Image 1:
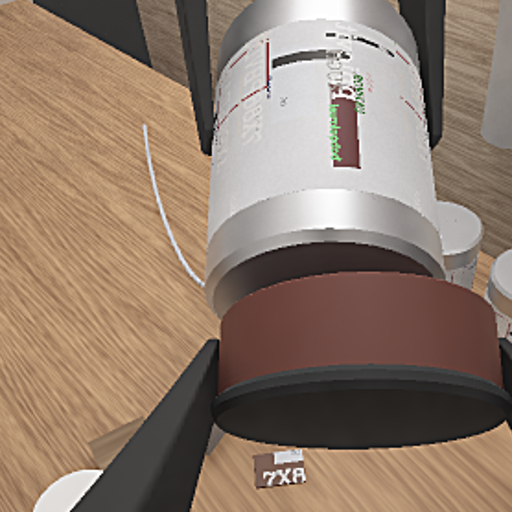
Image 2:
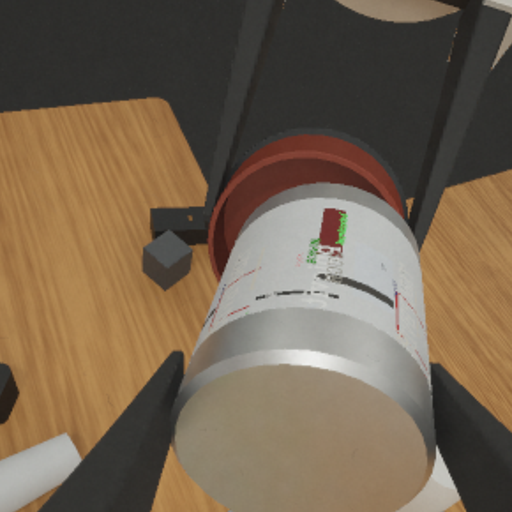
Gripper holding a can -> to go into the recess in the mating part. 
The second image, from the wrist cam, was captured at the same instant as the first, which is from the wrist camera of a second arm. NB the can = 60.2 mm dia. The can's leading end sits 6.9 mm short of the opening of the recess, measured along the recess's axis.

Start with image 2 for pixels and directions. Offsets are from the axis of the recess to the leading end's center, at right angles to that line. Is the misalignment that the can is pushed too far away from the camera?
Yes

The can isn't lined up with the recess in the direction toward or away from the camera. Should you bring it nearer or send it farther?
Nearer

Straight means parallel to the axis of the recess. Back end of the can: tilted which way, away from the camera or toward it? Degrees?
Away from the camera, 5°

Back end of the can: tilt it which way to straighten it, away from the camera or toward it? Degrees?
Toward the camera, 5°
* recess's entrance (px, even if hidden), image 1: (356, 330)
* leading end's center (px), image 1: (325, 305)
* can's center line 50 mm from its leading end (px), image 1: (320, 150)
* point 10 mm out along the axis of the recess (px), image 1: (355, 293)
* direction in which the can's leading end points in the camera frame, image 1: [0.02, 0.92, -0.39]
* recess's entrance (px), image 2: (304, 253)
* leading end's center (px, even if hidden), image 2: (324, 269)
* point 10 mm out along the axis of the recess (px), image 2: (301, 266)
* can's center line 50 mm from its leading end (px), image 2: (310, 370)
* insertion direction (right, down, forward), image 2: [0.15, -0.59, 0.80]
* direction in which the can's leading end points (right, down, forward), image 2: [0.15, -0.66, 0.74]
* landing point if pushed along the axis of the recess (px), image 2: (326, 259)
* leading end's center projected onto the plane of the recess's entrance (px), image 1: (325, 331)

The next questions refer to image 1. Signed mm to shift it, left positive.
-7.5 mm

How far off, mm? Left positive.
7.5 mm
